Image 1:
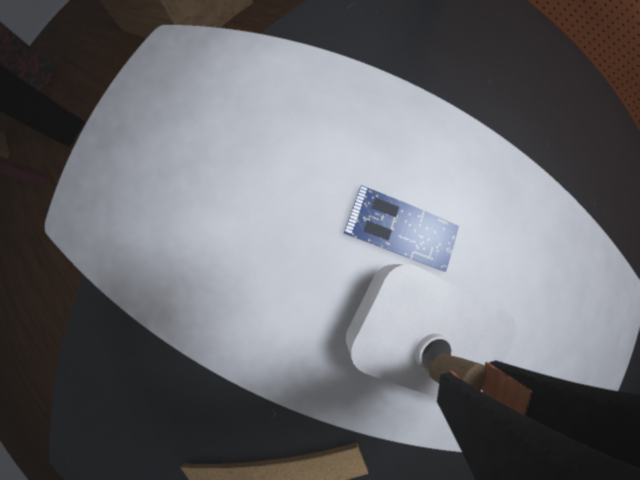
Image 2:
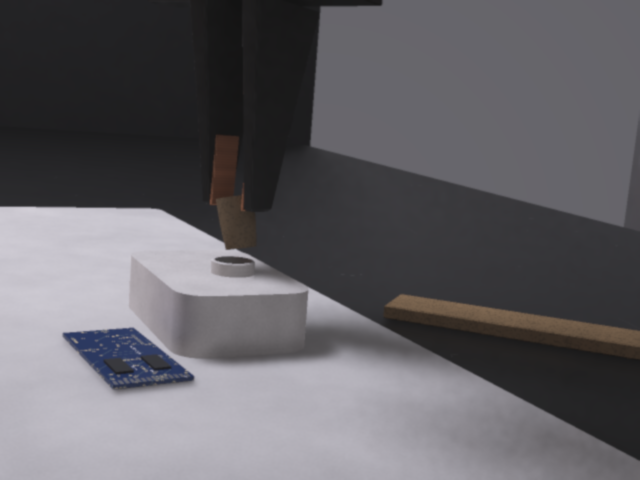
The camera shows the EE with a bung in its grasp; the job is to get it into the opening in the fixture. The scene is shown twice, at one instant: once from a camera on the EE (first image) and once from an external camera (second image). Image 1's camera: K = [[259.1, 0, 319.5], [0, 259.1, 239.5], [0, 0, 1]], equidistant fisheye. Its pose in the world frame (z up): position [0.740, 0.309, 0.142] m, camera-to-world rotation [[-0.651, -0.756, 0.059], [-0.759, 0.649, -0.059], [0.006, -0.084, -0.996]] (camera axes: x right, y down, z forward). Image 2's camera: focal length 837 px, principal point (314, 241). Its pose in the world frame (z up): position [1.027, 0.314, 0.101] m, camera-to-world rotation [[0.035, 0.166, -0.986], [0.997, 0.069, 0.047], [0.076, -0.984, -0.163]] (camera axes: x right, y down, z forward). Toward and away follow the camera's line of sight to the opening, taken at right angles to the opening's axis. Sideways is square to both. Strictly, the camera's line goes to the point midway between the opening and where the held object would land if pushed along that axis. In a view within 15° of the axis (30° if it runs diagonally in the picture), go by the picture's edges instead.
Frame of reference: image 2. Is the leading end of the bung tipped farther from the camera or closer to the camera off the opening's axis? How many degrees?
9.8 degrees closer
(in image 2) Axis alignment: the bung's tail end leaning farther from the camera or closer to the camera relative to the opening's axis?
Farther
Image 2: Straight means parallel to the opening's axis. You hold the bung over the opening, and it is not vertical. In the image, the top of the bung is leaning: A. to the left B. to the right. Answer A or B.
A
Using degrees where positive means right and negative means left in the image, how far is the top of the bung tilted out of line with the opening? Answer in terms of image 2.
-10.7°
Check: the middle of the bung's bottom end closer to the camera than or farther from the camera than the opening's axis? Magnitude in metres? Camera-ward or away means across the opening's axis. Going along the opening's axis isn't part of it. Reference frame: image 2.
0.0035 m farther
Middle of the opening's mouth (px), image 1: (436, 354)
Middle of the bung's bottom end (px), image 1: (440, 366)
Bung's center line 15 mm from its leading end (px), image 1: (461, 377)
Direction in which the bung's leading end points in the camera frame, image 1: [-0.26, 0.09, 0.96]
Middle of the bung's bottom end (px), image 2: (241, 248)
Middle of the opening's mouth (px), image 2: (233, 260)
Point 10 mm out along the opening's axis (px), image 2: (234, 237)
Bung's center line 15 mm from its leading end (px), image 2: (236, 214)
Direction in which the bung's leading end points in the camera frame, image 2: [0.12, 0.99, 0.01]
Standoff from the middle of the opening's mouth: 0.0048 m
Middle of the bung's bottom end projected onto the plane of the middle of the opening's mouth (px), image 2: (240, 259)
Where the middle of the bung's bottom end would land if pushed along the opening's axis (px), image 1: (436, 363)
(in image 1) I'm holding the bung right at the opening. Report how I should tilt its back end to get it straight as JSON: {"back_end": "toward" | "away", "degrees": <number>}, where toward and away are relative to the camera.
{"back_end": "toward", "degrees": 10.9}
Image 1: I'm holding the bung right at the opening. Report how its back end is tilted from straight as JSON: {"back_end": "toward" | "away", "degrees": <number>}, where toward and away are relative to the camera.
{"back_end": "away", "degrees": 10.9}
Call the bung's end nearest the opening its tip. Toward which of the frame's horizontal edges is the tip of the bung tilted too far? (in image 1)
Toward the bottom edge
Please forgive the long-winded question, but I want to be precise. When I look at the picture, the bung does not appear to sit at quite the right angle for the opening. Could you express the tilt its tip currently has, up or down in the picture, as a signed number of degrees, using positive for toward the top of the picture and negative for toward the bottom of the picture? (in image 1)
-9.5°
